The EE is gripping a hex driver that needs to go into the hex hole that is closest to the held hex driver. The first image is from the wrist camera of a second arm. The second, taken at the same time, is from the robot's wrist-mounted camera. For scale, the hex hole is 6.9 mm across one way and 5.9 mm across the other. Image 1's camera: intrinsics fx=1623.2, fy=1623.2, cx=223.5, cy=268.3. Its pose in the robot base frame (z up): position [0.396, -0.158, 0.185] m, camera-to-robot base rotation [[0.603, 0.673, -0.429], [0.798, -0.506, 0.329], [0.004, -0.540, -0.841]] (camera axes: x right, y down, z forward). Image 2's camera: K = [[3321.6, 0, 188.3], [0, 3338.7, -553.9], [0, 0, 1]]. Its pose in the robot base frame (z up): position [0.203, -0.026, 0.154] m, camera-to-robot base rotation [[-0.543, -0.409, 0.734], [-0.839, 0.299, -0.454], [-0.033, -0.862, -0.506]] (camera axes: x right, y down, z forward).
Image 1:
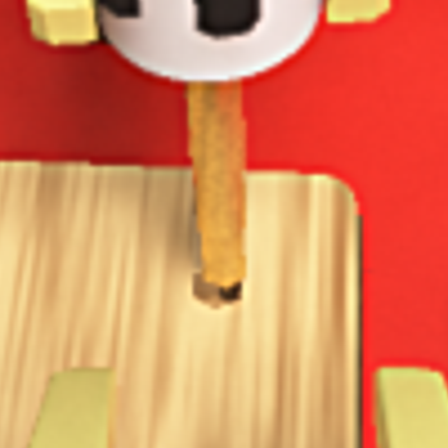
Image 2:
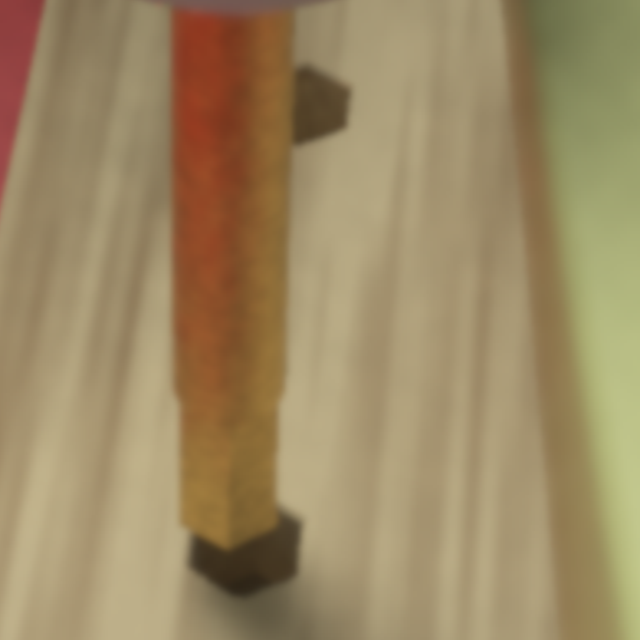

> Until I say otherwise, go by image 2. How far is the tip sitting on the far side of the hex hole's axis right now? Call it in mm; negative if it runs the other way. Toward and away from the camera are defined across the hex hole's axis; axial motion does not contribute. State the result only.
0.1

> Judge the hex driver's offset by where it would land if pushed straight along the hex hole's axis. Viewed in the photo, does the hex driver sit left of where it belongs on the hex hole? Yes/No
Yes

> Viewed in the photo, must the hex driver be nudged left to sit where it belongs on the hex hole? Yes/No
No

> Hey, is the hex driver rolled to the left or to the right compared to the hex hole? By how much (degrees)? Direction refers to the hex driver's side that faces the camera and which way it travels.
Right, 7 degrees

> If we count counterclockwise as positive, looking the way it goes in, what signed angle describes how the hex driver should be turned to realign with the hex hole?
-7°

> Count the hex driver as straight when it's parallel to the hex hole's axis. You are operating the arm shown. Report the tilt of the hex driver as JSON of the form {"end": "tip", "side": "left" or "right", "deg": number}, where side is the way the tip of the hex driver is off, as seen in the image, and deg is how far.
{"end": "tip", "side": "left", "deg": 2}

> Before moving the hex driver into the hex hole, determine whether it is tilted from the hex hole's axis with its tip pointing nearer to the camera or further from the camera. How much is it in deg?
Nearer, 1 degree

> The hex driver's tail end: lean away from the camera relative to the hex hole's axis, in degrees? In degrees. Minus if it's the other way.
1
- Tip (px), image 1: (224, 270)
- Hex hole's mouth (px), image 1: (217, 285)
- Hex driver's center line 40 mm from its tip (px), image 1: (211, 44)
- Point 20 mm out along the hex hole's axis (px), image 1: (218, 182)
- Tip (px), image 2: (227, 507)
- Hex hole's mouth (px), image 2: (245, 542)
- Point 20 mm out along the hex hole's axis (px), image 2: (232, 292)
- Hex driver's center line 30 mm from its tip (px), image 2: (231, 103)
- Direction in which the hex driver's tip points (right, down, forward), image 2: [0.00, 0.83, 0.56]
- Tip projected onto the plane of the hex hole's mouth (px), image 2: (229, 543)
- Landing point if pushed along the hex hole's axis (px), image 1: (224, 285)
